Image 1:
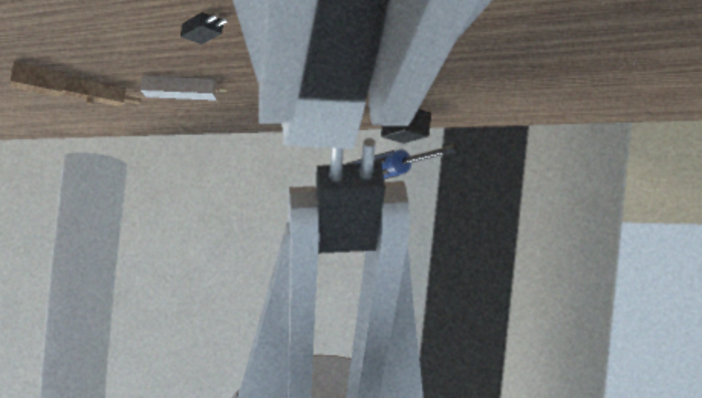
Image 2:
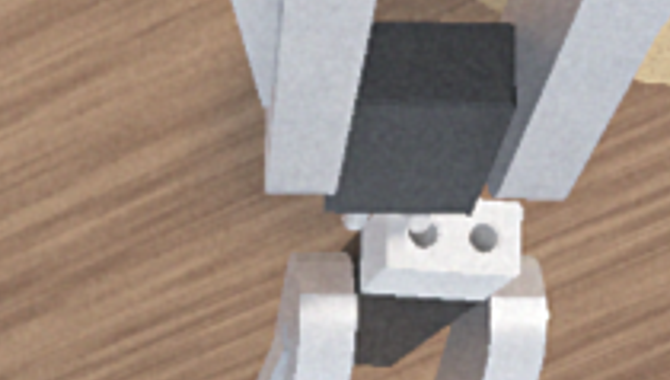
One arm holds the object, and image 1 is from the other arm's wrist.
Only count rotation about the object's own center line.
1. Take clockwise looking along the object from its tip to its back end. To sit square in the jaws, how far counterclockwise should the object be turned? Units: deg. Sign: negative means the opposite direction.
0
